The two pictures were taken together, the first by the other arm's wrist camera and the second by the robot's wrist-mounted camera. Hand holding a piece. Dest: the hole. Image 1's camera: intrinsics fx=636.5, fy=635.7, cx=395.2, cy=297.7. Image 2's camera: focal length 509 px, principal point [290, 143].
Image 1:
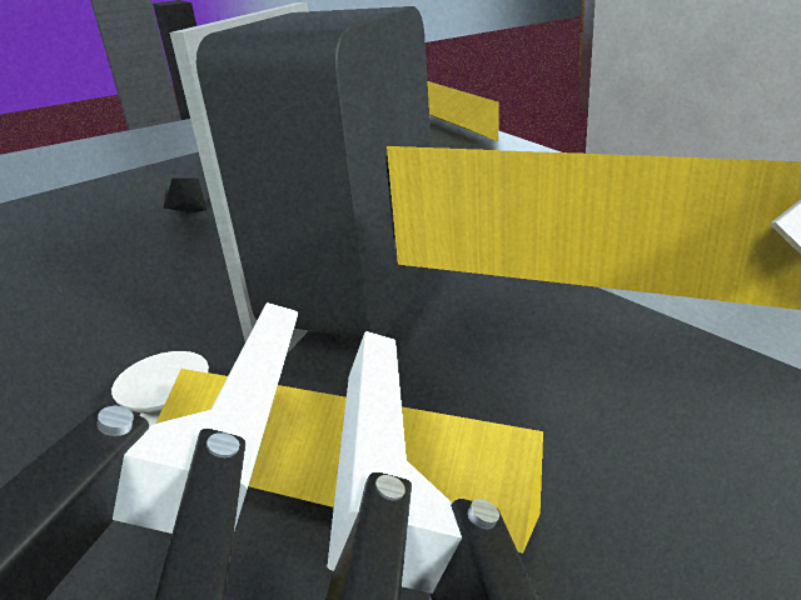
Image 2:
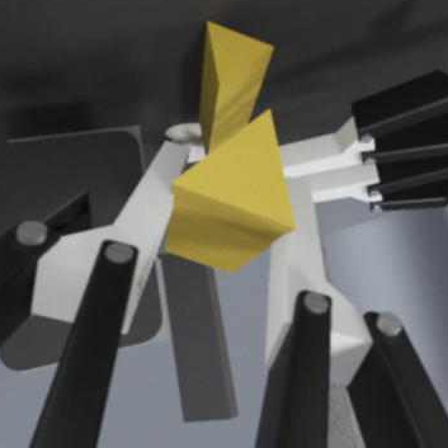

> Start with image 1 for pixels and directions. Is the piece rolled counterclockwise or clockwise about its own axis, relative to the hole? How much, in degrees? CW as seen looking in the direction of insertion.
0 degrees
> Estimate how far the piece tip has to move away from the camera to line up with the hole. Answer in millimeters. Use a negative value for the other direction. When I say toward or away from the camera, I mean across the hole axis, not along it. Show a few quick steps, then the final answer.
Image 1: leading end at [406, 195], hole at [401, 194]
Image 2: leading end at [205, 243], hole at [70, 224]
Let g be the gap along the axis, d the offset away from image 1's camera, and s the offset downward in image 1
s ≈ 0.0 mm
In image 1 it looks 1.2 mm out along the axis: 0.92 g + 0.38 d = 1.2
In image 2 it looks -39.6 mm out along the axis: 0.24 g + 0.79 d + 0.56 s = -39.6
Solving: g = 25.2 mm, d = -57.8 mm
Answer: 57.8
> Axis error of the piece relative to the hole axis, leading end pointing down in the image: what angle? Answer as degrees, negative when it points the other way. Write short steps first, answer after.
Leading end at [406, 195]
50 mm back along its center line: [633, 210]
If it were straight, that would be at [633, 210]
The difference has a component of 0.0 px up in the image
At about 4.99 px/mm, that's 0.0 / 4.99 = 0.0 mm
Its rear end leans asin(0.0 / 50) = 0° that way
Answer: 0
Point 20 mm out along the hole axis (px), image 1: [459, 198]
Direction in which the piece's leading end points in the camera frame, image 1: [-0.92, -0.12, 0.38]
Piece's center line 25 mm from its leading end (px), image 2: [211, 233]
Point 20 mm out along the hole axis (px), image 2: [62, 216]
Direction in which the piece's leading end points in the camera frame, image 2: [-0.24, 0.33, 0.92]
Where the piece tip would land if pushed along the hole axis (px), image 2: [201, 251]
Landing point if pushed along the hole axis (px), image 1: [311, 188]
